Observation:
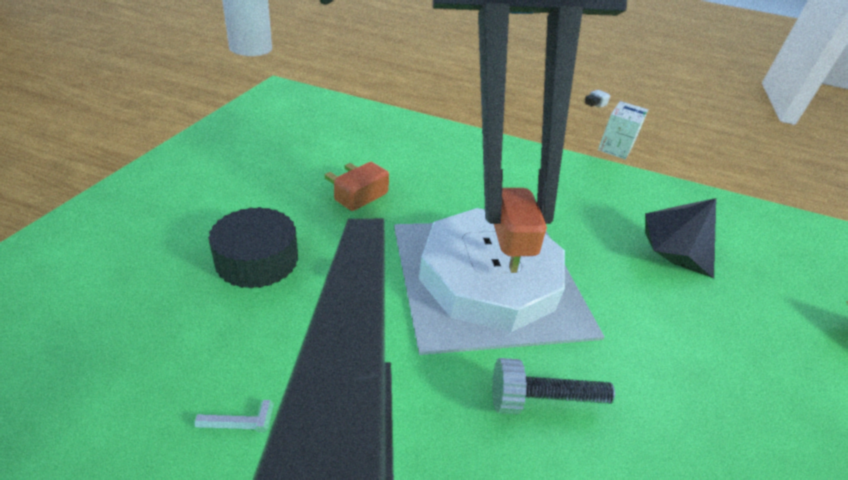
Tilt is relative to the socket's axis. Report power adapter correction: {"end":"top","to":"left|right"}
{"end":"top","to":"right"}
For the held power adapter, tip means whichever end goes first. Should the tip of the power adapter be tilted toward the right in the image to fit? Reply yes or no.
no
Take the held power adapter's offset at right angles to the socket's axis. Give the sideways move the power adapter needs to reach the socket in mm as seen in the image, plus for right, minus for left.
-12 mm
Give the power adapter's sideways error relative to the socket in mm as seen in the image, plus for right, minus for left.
+12 mm
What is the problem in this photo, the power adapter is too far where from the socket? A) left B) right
B
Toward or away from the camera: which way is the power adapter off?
Toward the camera
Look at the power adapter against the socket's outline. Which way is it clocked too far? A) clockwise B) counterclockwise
A
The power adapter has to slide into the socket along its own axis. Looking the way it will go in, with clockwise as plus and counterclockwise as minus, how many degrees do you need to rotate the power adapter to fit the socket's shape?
-6°
